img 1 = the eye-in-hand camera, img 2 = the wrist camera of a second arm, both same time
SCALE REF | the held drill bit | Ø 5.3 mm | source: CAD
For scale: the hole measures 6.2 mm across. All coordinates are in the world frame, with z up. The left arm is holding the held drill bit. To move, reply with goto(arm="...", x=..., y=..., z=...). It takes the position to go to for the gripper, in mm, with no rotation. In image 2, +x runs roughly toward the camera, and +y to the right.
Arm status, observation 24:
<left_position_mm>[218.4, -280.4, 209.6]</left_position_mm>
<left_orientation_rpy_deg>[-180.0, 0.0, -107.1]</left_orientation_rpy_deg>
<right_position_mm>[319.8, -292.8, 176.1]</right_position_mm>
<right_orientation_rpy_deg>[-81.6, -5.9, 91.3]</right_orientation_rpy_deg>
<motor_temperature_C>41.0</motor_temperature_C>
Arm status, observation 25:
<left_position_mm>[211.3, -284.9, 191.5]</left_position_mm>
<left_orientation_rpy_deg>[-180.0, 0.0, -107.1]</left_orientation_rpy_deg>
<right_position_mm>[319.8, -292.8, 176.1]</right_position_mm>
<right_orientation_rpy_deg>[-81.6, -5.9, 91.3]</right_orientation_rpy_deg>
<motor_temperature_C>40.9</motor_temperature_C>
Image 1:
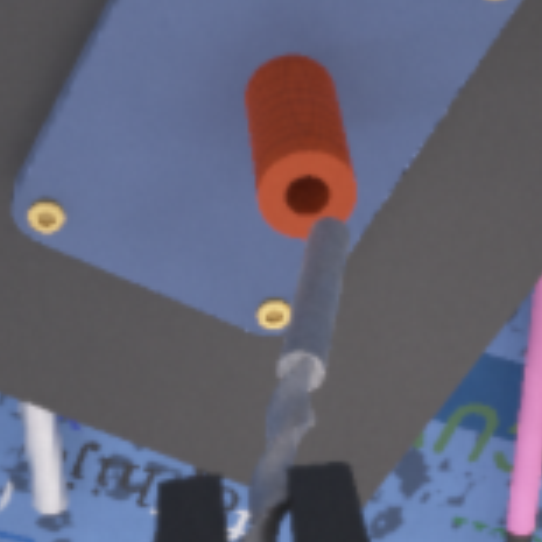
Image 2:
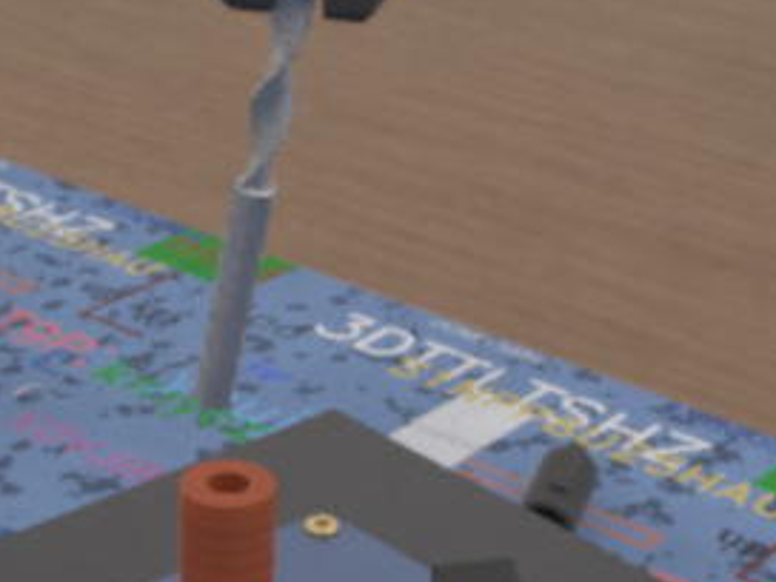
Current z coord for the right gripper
176.1 mm
